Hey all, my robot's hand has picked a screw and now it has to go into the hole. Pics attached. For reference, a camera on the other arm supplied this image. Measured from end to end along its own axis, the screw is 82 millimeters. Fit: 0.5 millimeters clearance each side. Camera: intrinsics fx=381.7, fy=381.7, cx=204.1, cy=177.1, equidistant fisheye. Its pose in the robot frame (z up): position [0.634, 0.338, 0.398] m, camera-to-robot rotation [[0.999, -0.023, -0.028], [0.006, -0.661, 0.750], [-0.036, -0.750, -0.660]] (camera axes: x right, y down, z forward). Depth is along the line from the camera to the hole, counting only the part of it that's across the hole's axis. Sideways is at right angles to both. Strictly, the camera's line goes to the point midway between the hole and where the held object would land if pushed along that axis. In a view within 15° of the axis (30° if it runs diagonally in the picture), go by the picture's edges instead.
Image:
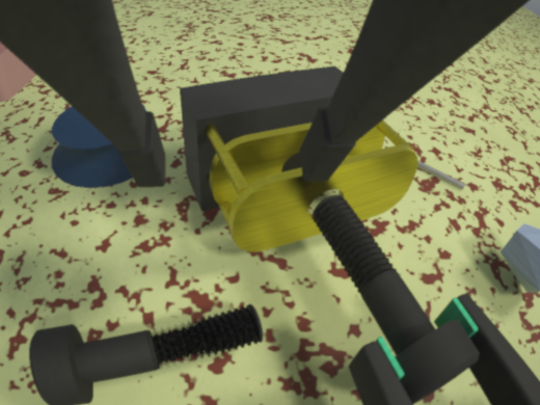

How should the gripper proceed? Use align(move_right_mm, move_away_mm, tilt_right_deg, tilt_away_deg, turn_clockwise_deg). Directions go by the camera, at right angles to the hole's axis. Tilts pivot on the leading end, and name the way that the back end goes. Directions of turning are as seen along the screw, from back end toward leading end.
align(0.1, 0.1, 0, 0, 0)
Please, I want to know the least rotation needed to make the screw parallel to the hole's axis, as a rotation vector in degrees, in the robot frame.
[0, 0, 0]
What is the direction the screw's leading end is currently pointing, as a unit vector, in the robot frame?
[-0.28, 0.96, 0.00]
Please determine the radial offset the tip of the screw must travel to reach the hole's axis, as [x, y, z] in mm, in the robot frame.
[0.1, 0.0, 0.0]
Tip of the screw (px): (328, 208)
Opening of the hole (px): (326, 205)
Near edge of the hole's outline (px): (319, 195)
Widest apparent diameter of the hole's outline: 41 px
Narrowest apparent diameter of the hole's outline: 23 px
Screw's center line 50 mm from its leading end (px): (394, 308)
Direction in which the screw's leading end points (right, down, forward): [-0.28, -0.63, 0.73]
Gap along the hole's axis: 2 mm
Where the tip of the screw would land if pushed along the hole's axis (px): (326, 205)
